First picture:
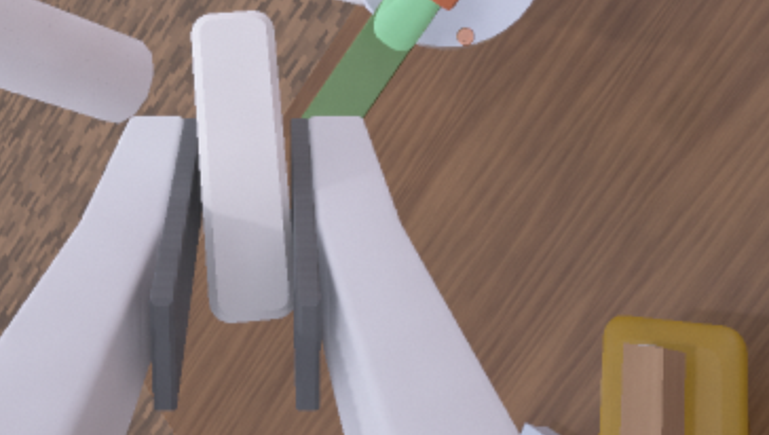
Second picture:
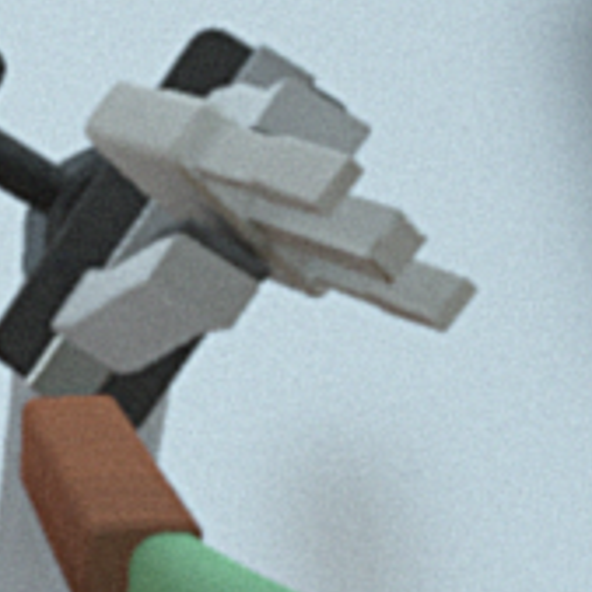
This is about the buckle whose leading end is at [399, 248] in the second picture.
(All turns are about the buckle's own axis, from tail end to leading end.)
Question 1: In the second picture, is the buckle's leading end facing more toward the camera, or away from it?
Toward
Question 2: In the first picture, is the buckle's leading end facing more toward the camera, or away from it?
Away
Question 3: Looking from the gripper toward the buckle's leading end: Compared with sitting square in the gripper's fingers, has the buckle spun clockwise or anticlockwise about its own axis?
Anticlockwise
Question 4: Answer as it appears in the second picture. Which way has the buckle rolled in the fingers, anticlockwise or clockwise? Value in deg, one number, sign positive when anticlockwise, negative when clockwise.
-5
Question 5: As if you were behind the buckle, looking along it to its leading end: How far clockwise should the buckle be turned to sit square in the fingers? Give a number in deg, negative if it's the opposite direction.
5
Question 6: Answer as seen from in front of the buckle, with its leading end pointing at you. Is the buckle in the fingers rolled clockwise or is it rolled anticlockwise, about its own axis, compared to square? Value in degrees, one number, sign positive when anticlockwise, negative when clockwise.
-5
